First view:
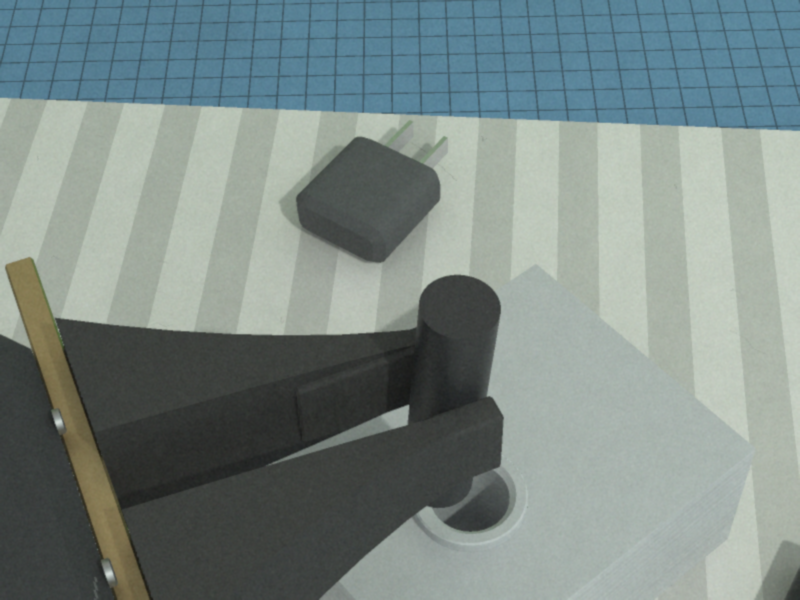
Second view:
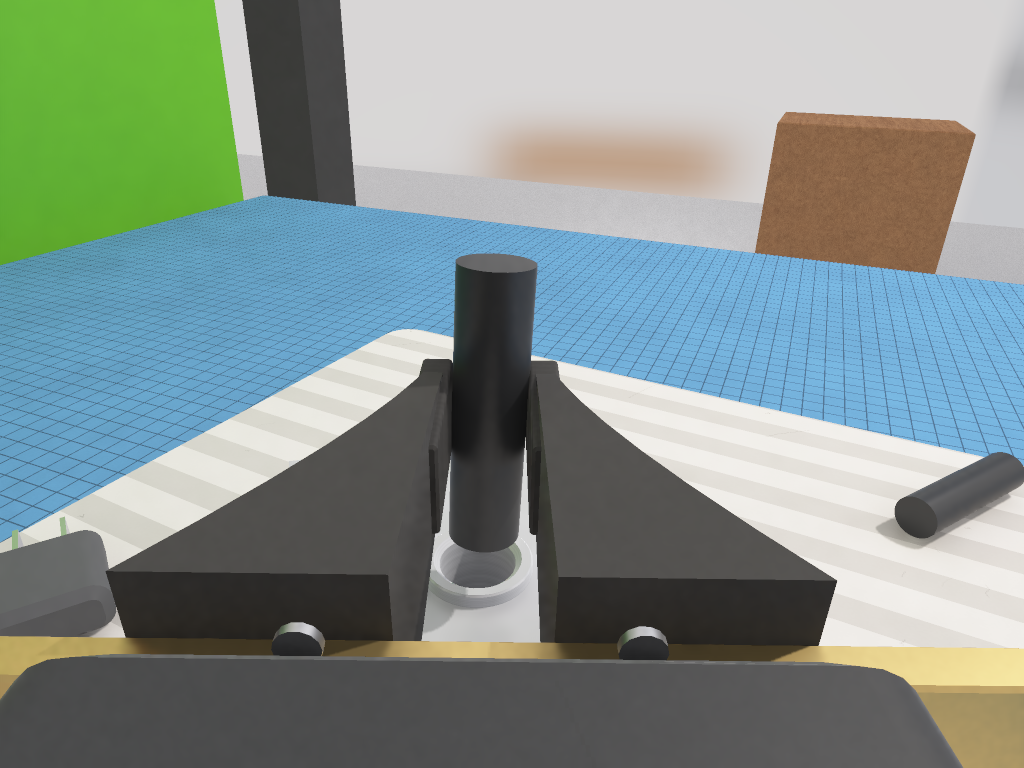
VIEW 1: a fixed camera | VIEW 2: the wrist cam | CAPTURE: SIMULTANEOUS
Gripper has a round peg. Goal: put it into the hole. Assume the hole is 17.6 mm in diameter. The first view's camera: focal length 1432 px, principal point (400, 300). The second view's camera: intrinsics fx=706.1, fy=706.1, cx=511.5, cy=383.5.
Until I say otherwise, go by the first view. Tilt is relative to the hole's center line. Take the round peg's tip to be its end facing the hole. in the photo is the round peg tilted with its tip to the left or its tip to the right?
left

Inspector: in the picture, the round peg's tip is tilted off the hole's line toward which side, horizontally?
Left

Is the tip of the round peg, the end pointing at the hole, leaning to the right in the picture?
No

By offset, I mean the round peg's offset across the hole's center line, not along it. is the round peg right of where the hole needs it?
no

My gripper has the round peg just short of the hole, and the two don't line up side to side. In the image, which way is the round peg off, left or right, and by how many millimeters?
Left, 7.0 mm

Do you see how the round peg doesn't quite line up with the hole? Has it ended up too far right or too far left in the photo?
It's ended up too far left.

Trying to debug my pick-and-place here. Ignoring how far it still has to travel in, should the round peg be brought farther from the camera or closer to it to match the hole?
Farther
